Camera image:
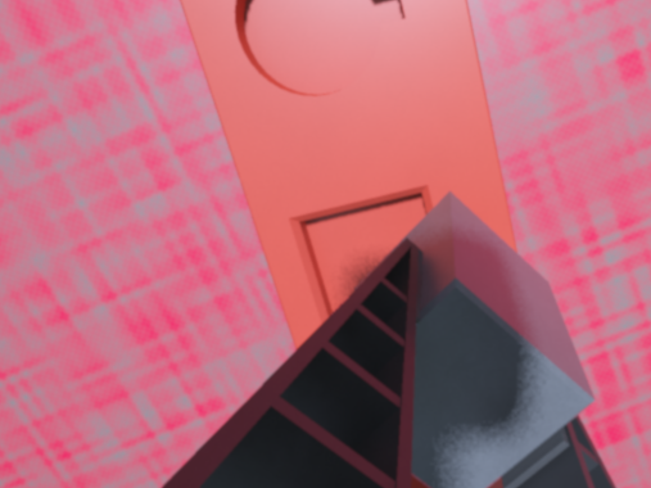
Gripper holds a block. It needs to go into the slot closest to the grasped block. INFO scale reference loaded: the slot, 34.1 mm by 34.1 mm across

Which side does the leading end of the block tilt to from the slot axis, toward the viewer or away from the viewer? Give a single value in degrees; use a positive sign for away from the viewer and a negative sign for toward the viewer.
-5

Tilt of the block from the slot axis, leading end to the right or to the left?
right

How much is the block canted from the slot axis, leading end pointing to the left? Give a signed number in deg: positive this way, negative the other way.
-4

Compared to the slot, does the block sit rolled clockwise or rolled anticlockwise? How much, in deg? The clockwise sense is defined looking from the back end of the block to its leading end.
anticlockwise, 34 deg

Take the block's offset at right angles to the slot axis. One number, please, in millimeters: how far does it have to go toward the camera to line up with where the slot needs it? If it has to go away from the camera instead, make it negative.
-2.7 mm

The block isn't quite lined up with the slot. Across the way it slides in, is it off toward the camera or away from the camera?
toward

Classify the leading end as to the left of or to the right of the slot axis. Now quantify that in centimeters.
right, 1.88 cm

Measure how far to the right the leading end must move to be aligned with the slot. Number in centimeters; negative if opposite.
-1.88

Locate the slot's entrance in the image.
[376, 267]

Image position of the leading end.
[451, 283]

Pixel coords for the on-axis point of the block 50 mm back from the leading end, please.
[457, 405]

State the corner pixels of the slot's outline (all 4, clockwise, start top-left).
[298, 223], [422, 193], [450, 309], [333, 337]

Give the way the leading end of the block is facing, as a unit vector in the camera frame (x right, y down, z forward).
[0.00, -0.39, 0.92]

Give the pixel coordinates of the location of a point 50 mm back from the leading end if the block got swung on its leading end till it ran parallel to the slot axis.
[478, 382]

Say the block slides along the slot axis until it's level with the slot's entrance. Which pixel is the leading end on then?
[443, 252]

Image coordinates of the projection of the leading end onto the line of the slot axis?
[373, 300]
